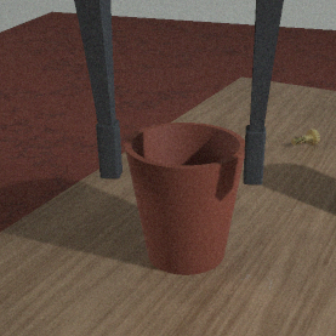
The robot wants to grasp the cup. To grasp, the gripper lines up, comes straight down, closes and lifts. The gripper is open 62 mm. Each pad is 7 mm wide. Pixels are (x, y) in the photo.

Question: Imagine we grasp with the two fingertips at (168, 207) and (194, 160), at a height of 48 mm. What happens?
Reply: A finger hits the cup on the way in.
